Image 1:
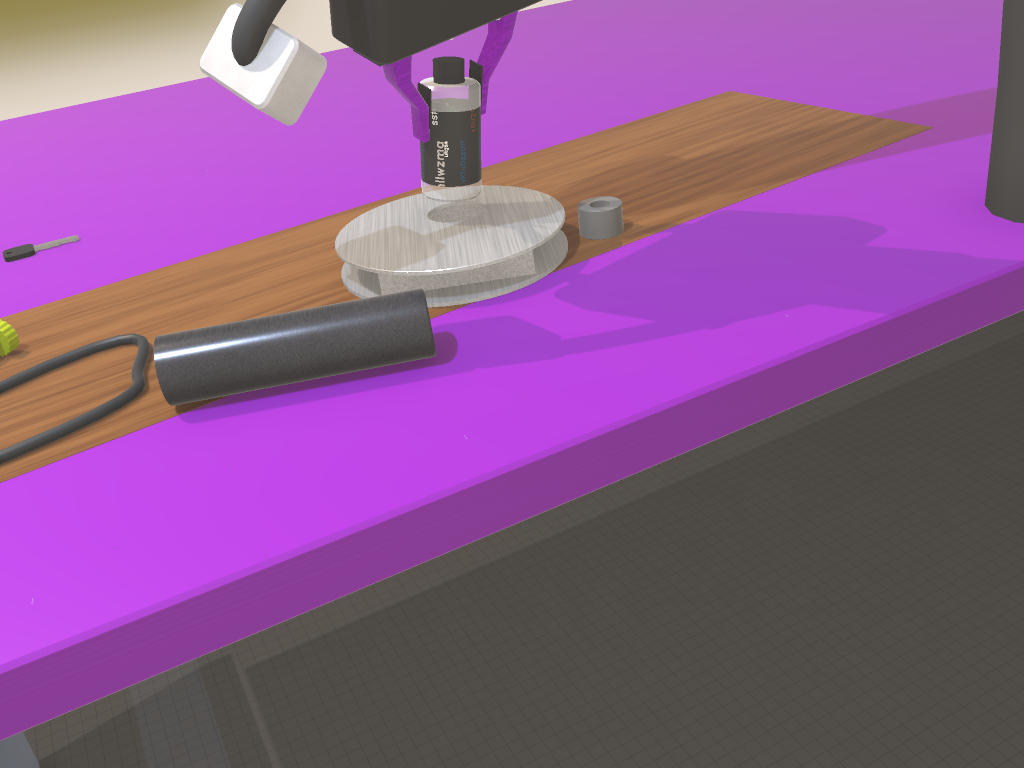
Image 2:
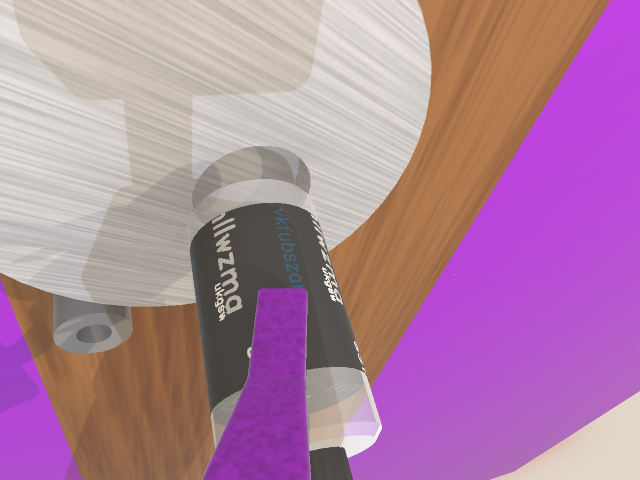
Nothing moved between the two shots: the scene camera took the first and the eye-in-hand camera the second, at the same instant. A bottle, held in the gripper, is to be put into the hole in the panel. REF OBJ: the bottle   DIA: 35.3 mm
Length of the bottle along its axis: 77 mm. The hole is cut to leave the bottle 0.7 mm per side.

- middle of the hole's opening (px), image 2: (253, 194)
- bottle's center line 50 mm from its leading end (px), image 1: (449, 108)
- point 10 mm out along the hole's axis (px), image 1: (454, 195)
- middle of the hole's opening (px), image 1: (457, 211)
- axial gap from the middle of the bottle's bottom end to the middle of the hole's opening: 13 mm
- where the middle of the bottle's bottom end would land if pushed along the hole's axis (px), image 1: (455, 214)
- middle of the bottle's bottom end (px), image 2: (251, 216)
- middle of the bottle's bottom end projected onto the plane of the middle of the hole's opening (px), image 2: (240, 185)

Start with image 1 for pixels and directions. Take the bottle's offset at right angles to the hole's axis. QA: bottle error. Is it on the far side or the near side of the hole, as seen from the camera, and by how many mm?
Near side, 6 mm

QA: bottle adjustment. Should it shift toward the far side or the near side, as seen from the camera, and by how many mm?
Far side, 6 mm

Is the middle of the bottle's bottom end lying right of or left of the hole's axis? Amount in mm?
left, 2 mm

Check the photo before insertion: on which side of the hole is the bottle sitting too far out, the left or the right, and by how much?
The left, 2 mm
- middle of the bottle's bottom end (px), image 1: (451, 193)
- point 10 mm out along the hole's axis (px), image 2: (261, 217)
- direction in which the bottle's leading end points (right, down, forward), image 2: [-0.25, -0.81, 0.53]

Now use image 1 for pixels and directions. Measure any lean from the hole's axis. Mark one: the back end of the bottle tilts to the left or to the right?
right

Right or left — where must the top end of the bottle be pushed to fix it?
It must be pushed to the left.

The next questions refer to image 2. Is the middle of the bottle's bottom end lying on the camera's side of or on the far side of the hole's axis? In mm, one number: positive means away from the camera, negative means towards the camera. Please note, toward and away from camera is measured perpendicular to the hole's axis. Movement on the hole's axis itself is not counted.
-5

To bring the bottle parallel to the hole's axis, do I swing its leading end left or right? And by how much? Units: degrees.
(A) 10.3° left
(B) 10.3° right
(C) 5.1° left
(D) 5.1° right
C
